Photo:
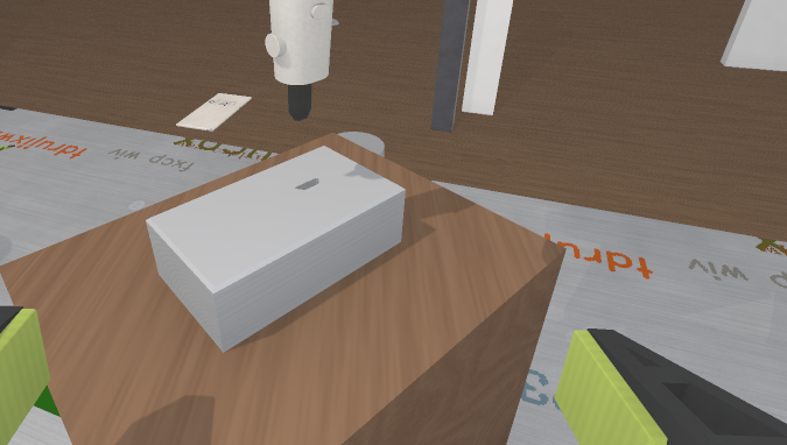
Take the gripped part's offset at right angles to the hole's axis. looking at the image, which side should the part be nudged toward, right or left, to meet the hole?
right

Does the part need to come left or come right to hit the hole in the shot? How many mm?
Right, 1.1 mm

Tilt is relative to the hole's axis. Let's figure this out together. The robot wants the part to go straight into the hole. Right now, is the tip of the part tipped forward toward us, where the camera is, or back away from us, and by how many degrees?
Back away from us, 2.5 degrees.

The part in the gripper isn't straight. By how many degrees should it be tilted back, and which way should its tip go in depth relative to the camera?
2.5°, tip toward the camera

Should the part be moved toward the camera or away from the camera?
away from the camera

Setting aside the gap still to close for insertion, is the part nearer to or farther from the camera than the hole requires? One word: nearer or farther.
nearer

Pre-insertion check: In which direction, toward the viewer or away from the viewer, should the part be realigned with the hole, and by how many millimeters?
Away from the viewer, 0.8 mm

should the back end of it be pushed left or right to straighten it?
left

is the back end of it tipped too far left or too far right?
right
